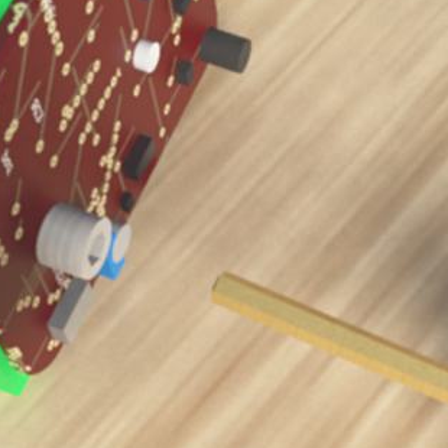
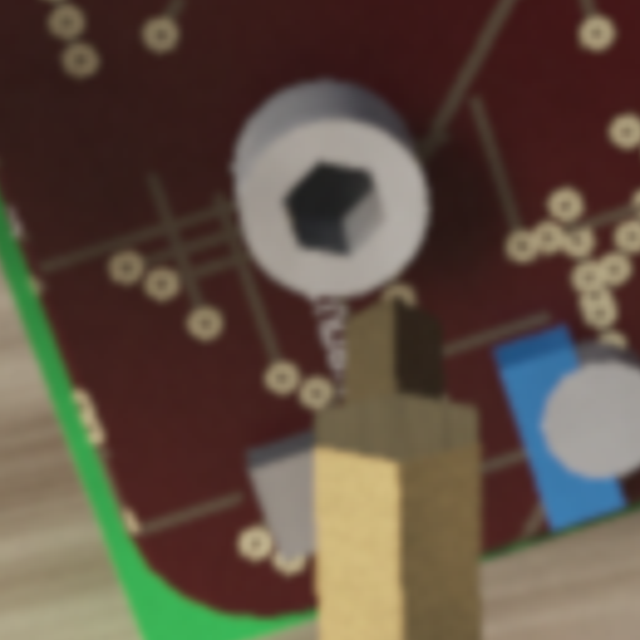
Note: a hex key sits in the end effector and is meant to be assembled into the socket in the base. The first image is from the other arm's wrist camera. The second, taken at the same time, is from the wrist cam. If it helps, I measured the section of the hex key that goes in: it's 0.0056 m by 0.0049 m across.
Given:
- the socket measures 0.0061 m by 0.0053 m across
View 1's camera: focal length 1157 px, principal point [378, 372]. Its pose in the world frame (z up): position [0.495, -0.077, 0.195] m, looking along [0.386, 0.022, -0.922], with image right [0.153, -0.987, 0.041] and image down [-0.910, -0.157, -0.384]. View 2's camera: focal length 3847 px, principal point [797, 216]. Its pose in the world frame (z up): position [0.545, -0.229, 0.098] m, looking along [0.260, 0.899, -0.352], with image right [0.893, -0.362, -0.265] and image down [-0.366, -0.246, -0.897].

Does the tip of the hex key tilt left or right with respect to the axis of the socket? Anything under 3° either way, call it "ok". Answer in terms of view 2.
Right
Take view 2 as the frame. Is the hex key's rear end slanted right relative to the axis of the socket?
No
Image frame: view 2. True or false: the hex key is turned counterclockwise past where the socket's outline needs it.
False
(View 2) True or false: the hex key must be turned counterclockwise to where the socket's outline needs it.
True
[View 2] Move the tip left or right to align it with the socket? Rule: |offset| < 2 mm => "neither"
neither
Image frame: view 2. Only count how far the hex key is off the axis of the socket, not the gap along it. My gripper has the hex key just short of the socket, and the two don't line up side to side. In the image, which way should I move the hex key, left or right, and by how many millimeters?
Left, 1 mm
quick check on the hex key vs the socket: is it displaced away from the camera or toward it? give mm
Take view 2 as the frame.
away from the camera, 1 mm
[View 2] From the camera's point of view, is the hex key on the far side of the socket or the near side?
The far side
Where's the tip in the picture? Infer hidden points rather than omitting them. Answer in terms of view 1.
[217, 286]
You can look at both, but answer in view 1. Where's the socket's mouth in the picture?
[96, 249]
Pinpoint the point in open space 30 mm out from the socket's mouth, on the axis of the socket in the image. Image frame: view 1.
[269, 309]
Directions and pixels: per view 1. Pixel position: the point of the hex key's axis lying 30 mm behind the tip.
[387, 358]
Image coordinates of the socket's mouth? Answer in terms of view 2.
[334, 209]
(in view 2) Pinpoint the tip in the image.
[394, 343]
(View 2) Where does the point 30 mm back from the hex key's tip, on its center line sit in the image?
[399, 587]
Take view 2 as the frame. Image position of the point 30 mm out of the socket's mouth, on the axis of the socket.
[378, 399]
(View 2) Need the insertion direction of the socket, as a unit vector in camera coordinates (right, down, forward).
[-0.18, -0.31, 0.93]
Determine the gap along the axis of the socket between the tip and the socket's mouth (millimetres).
20 mm
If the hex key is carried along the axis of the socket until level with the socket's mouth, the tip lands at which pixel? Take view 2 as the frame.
[363, 219]
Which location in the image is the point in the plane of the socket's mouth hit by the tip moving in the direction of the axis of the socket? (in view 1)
[101, 245]
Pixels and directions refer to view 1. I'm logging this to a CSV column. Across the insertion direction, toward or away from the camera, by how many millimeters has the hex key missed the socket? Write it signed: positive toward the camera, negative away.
-2
